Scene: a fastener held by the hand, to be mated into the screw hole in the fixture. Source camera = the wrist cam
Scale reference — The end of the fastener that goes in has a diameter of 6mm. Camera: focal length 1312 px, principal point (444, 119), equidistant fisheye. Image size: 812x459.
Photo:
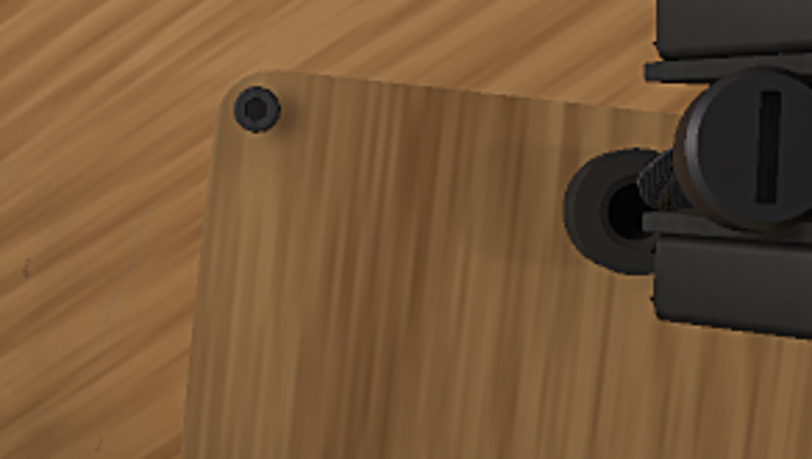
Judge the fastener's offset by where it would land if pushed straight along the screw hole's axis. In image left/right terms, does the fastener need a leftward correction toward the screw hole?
No
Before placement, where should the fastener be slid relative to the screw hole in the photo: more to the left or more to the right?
It should be slid more to the right.
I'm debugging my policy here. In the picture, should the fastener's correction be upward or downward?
Downward
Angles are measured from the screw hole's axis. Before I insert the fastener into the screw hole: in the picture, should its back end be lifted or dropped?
Dropped
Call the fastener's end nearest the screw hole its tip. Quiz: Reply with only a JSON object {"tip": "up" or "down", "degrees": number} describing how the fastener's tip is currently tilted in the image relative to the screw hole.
{"tip": "down", "degrees": 3}
